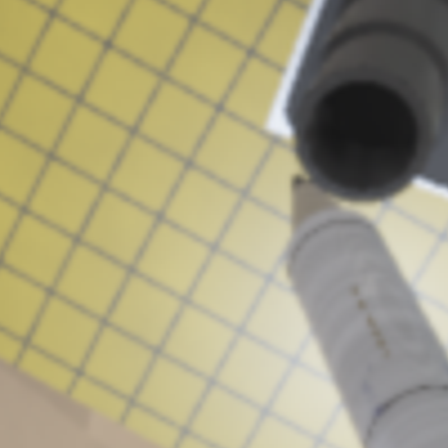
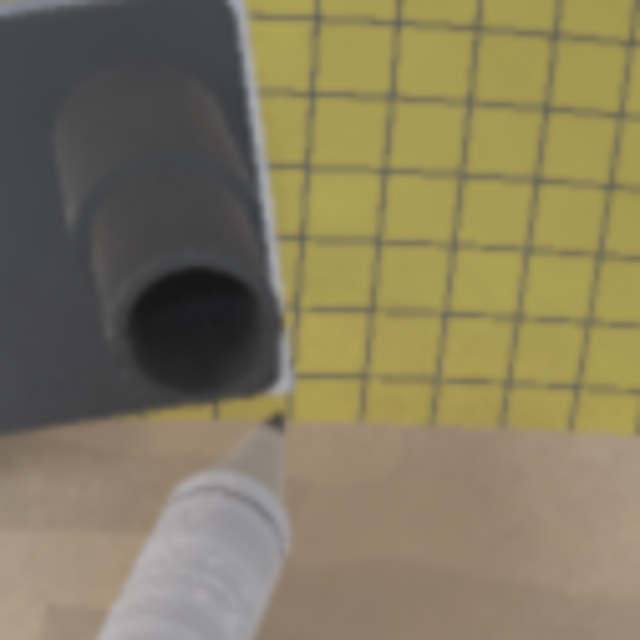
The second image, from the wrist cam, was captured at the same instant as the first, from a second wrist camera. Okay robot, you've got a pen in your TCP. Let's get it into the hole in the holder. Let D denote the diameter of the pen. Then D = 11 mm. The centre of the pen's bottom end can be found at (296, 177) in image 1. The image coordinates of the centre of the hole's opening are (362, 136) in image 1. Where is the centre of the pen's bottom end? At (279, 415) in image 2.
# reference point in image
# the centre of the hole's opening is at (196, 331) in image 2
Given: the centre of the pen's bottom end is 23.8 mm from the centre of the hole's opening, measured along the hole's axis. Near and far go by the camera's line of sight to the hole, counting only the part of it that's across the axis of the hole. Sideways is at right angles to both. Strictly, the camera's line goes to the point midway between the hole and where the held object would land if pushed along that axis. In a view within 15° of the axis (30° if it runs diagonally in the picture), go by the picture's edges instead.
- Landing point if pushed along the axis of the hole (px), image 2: (244, 312)

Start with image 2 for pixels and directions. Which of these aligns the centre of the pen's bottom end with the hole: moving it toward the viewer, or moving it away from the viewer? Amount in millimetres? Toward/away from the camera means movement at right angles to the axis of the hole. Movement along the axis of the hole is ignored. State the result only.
Away, 0.7 mm

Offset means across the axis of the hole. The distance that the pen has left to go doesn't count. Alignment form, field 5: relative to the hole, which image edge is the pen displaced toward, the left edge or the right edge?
Right edge

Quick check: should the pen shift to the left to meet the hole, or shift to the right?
It should shift to the left.
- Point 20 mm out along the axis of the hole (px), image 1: (346, 173)
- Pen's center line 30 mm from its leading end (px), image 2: (204, 579)
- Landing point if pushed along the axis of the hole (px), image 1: (321, 132)
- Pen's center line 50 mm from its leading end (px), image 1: (400, 389)

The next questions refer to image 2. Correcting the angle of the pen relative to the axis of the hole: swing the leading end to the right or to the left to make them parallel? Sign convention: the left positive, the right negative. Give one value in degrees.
+19.8

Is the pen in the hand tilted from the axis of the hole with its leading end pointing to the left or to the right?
Right
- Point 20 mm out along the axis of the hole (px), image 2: (221, 418)

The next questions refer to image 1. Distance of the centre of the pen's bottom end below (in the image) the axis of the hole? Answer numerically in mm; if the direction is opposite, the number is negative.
-0.8
